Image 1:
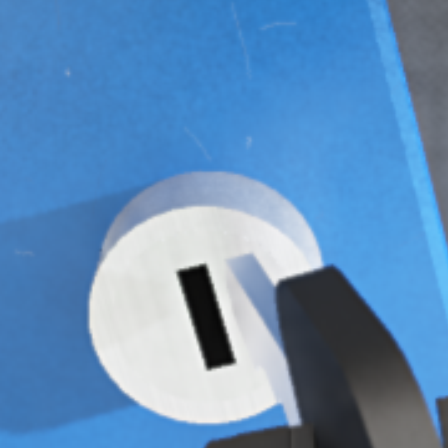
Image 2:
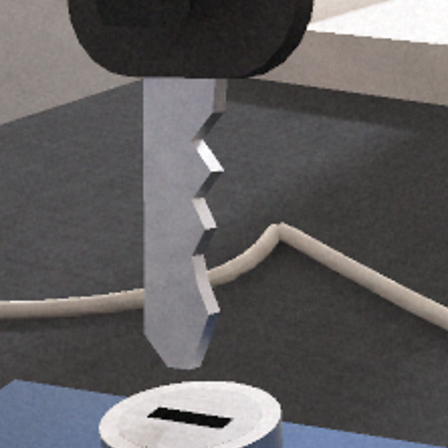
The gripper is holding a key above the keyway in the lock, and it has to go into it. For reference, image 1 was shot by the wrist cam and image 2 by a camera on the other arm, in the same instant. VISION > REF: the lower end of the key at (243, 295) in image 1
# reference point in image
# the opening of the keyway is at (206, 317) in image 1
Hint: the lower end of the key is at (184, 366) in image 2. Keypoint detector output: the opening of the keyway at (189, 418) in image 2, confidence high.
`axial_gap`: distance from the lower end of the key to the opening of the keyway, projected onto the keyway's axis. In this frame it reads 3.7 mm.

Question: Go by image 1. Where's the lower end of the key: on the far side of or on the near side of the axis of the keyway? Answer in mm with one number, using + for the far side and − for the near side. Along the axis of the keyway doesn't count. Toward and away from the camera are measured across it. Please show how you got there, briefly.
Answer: Image 1: tip at (243, 295), keyway at (206, 317)
Image 2: tip at (184, 366), keyway at (189, 418)
Let g be the gap along the axis, d the offset away from image 1's camera, and s the offset to the right in image 1
s ≈ 2.6 mm
In image 1 it looks -1.9 mm out along the axis: 0.39 g + 0.92 d - 0.02 s = -1.9
In image 2 it looks 5.1 mm out along the axis: 0.91 g - 0.33 d + 0.25 s = 5.1
Solving: g = 3.6 mm, d = -3.5 mm
Final answer: -3.5
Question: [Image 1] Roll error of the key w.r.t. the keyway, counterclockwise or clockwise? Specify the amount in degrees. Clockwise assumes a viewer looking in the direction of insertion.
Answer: clockwise, 3 degrees
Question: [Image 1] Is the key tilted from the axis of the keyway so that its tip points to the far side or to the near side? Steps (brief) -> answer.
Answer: Tip at (243, 295)
20 mm back along its center line: (302, 392)
If it were straight, that would be at (236, 414)
The difference has a component of 24.6 px to the near side
At about 14.15 px/mm, that's 24.6 / 14.15 = 1.7 mm
Its back end leans asin(1.7 / 20) = 5° that way, so its tip points to the far side
Final answer: far side
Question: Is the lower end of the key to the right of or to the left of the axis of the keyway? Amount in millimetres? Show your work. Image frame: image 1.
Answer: Tip at (243, 295), keyway at (206, 317)
Gap along the axis ≈ 3.7 mm
Pushed straight in, it lands at (244, 277)
Its miss has a component of 34.4 px right
Scale that way ≈ 13.2 px/mm
Offset = 34.4 / 13.2 = 2.6 mm
Final answer: right, 2.6 mm
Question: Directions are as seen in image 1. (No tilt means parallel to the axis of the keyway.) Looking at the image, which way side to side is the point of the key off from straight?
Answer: Left
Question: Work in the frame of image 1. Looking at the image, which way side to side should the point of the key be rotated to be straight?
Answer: Right
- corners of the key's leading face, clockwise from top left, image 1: (225, 284), (253, 276), (260, 307), (233, 314)
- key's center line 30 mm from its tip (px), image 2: (185, 51)
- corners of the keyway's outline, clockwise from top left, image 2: (145, 417), (159, 407), (234, 419), (221, 429)
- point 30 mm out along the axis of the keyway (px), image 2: (156, 112)
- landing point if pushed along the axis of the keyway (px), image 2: (187, 400)
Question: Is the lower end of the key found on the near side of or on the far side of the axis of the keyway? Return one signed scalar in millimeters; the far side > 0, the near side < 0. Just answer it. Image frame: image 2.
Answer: 4.4
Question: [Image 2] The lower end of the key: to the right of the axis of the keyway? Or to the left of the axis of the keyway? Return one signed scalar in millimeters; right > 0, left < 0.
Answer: 0.0
